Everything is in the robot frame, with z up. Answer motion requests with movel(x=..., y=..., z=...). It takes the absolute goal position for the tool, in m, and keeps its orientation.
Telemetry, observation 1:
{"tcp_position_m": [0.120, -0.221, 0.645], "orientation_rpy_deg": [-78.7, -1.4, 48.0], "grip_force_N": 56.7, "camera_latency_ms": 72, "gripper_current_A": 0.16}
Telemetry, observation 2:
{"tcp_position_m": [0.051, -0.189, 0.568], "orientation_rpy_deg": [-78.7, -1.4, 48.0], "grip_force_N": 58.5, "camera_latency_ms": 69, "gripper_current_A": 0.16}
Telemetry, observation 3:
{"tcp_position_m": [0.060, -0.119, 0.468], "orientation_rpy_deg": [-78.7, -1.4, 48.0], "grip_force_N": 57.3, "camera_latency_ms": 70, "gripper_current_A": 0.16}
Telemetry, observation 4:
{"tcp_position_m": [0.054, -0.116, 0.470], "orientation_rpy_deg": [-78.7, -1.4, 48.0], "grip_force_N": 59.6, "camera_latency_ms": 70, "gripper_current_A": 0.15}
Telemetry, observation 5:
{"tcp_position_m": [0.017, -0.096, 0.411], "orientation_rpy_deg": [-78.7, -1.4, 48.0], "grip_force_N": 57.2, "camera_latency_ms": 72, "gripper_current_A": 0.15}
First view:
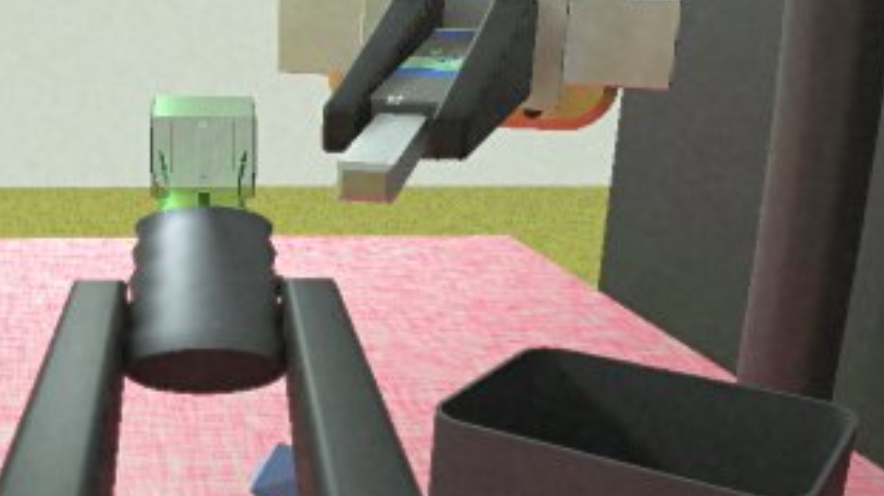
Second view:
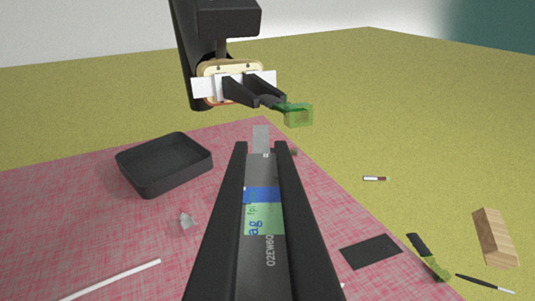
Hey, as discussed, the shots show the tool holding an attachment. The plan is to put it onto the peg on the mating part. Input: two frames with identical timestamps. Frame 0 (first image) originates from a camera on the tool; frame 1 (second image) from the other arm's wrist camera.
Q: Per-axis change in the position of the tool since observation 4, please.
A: [-0.037, 0.020, -0.059]

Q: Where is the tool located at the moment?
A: [0.017, -0.096, 0.411]

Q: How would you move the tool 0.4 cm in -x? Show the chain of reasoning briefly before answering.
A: Now at [0.017, -0.096, 0.411]
Move by [-0.004, 0.000, 0.000]
x: 0.017 - 0.004 = 0.013
y: -0.096 + 0.000 = -0.096
z: 0.411 + 0.000 = 0.411
Final answer: movel(x=0.013, y=-0.096, z=0.411)
